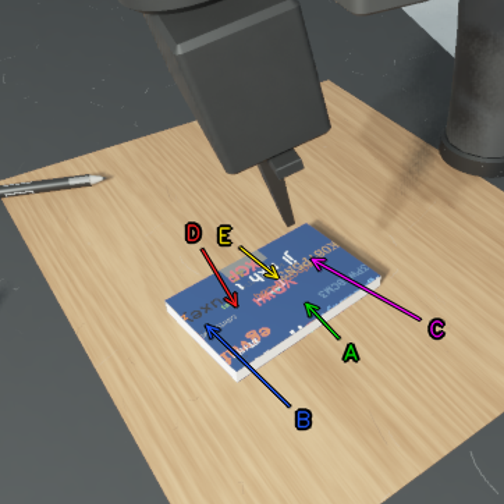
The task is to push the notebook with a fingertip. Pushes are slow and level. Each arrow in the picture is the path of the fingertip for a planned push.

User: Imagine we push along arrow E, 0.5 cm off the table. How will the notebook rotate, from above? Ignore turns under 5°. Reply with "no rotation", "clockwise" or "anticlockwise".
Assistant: clockwise
